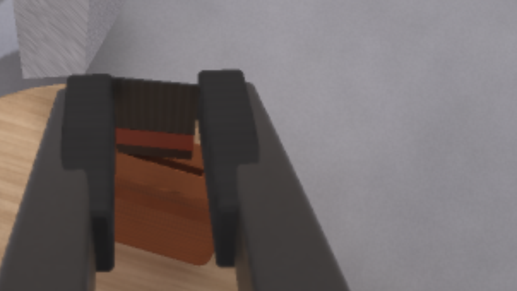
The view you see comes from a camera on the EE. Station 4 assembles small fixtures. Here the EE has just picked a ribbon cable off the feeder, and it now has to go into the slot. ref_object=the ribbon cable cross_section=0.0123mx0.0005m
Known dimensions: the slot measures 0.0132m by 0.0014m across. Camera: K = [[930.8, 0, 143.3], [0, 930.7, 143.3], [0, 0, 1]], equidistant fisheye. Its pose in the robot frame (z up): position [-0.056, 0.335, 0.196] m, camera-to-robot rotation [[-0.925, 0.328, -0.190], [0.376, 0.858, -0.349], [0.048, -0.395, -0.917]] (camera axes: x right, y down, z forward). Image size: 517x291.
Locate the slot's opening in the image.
(165, 161)
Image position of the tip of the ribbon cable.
(154, 155)
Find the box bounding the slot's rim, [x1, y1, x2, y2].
[126, 147, 204, 176]
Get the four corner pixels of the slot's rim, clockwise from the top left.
(129, 147), (204, 168), (202, 176), (126, 154)
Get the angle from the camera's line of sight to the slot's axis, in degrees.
23°
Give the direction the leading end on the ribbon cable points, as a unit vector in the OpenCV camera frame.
[0.00, 0.39, 0.92]
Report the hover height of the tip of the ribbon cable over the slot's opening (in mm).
5 mm
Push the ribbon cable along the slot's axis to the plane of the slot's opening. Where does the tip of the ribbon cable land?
(153, 165)
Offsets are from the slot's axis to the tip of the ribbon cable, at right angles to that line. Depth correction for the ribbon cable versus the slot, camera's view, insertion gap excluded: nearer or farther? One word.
farther
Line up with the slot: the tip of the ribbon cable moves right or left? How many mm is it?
Right, 2 mm
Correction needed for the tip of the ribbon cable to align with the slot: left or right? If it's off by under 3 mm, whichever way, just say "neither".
neither
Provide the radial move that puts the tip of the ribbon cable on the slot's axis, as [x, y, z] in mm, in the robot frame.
[-2.3, 0.1, 0.0]
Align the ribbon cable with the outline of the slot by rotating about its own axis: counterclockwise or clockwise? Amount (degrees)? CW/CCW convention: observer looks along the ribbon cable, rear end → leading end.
Clockwise, 10°
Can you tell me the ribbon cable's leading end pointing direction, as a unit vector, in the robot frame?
[-0.05, 0.02, -1.00]
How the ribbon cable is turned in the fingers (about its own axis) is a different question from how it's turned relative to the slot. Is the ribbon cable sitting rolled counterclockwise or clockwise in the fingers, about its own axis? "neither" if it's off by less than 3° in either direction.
Clockwise
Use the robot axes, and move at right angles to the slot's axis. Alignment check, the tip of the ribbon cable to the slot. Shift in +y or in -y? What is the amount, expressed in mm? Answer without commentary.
0 mm
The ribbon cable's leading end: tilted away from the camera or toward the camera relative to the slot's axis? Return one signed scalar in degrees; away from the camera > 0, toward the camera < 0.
+1
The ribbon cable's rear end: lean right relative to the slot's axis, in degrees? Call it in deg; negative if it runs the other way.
-3
